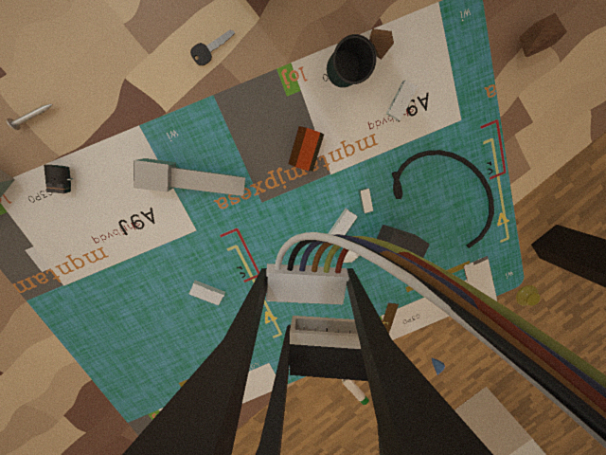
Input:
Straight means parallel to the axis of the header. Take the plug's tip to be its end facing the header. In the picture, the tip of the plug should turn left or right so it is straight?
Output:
right
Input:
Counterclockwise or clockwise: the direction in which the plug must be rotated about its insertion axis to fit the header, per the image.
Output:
clockwise
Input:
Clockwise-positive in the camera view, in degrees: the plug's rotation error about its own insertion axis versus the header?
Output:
-9°
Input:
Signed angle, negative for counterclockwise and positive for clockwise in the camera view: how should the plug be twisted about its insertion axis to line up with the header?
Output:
9°
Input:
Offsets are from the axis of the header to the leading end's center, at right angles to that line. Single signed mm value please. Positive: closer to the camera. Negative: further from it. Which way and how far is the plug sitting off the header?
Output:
-1.5
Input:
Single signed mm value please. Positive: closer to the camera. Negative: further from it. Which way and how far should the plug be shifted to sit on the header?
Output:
1.5
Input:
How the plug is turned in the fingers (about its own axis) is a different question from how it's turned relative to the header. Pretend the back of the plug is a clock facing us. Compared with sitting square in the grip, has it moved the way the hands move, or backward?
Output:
It has moved backward, 6°.
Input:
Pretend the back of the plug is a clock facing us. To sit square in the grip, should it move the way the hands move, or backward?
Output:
It should move the way the hands move, 6°.
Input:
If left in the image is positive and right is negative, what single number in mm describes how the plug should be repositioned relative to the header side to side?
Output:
-15.3 mm
